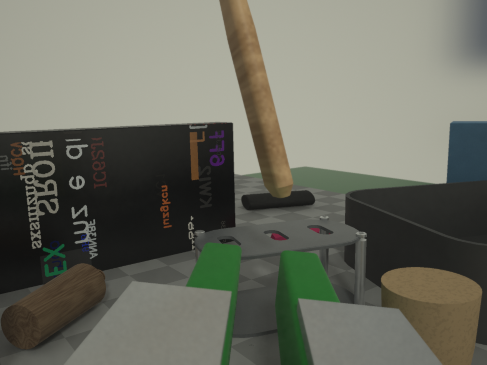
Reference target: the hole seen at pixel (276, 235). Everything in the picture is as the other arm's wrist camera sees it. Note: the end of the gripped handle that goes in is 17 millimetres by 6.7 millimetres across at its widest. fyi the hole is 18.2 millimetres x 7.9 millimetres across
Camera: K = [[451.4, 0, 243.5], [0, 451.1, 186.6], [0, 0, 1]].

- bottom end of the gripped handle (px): x=281, y=195
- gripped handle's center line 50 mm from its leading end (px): x=245, y=51
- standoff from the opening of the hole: 30 mm
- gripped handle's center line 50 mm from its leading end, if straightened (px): x=280, y=45
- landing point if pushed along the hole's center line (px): x=281, y=278
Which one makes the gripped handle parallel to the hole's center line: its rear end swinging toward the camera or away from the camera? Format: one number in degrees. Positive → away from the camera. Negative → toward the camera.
-2
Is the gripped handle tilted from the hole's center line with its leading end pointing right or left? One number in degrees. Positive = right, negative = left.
13
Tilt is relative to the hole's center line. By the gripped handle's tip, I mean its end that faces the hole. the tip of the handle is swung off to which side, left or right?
right
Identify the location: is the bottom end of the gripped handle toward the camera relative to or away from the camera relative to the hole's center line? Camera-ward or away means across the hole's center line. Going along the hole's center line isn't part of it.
toward
